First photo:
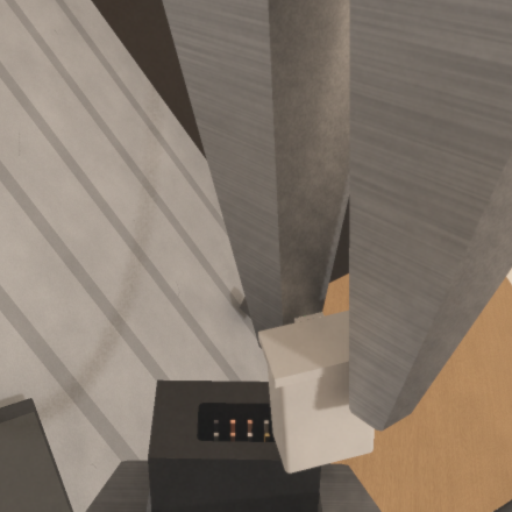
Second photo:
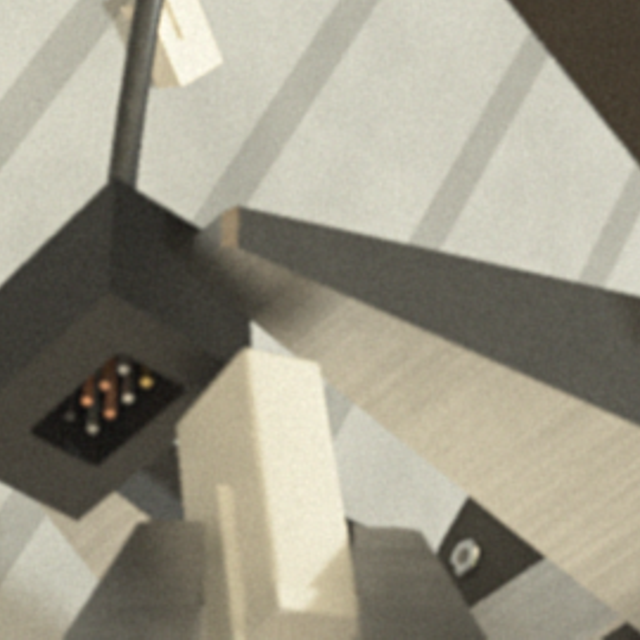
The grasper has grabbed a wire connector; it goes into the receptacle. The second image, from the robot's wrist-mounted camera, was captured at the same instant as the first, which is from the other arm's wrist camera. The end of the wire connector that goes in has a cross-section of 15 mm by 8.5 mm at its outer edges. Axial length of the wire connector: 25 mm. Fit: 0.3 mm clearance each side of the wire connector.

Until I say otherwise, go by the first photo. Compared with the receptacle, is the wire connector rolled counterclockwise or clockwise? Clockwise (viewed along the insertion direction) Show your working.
Across its tip, its midline runs from (278, 452) to (365, 430)
Matched to the receptacle, that would run from (277, 442) to (367, 439)
So it's rolled about 13° counterclockwise
Answer: Counterclockwise
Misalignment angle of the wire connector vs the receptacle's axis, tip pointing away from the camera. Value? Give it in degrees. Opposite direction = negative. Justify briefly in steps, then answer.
If it were straight, the wire connector would be seen about 43° from end-on
It's seen about 33° from end-on
Its rear end leans 43 - 33 = 10° toward the camera, so its tip points away from the camera
Answer: +10
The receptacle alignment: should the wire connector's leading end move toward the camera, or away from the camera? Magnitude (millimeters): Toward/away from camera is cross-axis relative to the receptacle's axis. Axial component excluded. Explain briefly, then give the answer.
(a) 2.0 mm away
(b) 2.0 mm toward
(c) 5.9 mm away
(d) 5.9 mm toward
The first photo: tip at (322, 441), receptacle at (241, 421)
The second photo: tip at (246, 394), receptacle at (107, 411)
Let g be the gap along the axis, d the offset away from the first photo's camera, and s the offset to the right in the first photo
s ≈ 13.9 mm
In the first photo it looks -2.8 mm out along the axis: 0.7 g + 0.72 d - 0.05 s = -2.8
In the second photo it looks -2.0 mm out along the axis: 0.76 g - 0.42 d - 0.49 s = -2.0
Solving: g = 3.1 mm, d = -5.9 mm
Answer: c
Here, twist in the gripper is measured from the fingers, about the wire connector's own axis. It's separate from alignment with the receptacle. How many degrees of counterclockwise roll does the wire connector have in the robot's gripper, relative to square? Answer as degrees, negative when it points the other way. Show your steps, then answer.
Across its tip, its midline runs from (278, 452) to (365, 430)
Square in the fingers, that would run from (290, 470) to (352, 414)
So it's rolled about 28° clockwise
Answer: -28
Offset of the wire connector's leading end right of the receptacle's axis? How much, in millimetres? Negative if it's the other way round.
+13.9
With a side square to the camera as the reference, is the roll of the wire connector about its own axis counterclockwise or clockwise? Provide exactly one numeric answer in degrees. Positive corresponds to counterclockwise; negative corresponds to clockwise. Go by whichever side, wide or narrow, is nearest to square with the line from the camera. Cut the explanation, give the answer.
+18
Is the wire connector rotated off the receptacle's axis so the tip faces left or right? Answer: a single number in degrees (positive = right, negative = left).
+4
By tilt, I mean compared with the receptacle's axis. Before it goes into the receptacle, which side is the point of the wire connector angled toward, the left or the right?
It's angled toward the right.
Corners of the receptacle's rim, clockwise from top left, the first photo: (198, 402), (284, 403), (287, 442), (196, 441)
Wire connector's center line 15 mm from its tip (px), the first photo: (321, 385)
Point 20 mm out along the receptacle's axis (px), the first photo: (241, 333)
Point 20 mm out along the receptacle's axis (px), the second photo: (98, 585)
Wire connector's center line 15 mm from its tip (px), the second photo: (264, 540)
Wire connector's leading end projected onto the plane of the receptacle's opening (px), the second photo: (244, 370)
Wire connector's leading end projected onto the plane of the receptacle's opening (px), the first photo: (321, 454)
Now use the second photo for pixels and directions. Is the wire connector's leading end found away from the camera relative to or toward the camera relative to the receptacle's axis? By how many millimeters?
6.0 mm toward
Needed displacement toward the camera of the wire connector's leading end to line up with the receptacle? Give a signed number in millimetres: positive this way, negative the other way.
-6.0
